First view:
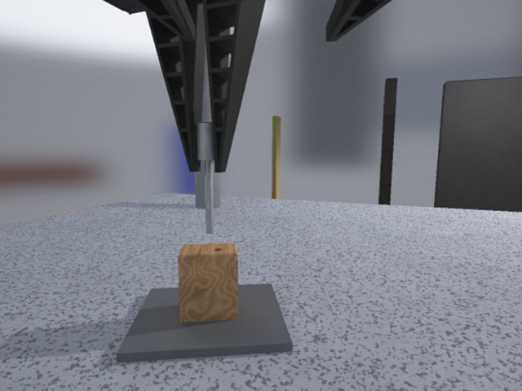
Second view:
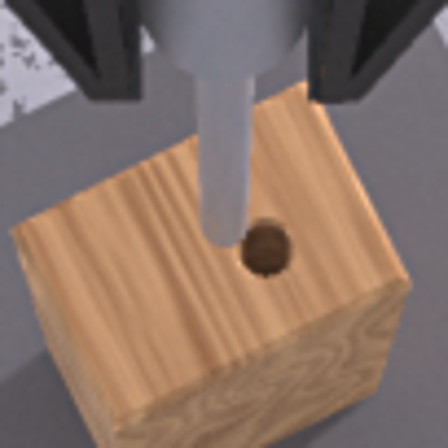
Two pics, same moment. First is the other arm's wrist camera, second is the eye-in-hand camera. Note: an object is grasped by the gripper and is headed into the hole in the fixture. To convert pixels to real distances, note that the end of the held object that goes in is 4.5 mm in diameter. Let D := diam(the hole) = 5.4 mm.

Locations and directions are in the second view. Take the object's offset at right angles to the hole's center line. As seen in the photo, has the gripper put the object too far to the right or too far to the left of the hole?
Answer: It has put it too far to the left.

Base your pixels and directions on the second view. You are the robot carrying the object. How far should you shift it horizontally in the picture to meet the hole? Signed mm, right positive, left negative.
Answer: +4.1 mm

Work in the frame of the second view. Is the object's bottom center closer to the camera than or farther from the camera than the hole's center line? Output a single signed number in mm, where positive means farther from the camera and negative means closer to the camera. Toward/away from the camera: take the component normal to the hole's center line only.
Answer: -1.6

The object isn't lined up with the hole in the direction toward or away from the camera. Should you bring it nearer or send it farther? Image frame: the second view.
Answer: Farther

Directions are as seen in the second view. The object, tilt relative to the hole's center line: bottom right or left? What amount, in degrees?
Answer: 0.0°
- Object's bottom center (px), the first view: x=209, y=233
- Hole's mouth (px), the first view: x=217, y=249
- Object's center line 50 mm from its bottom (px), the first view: x=208, y=146
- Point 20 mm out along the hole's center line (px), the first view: x=217, y=216
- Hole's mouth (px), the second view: x=265, y=248
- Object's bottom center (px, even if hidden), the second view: x=224, y=225
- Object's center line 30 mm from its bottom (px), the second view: x=224, y=78
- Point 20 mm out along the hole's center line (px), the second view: x=271, y=166
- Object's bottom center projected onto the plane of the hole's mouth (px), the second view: x=223, y=262
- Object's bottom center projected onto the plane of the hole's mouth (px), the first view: x=210, y=249
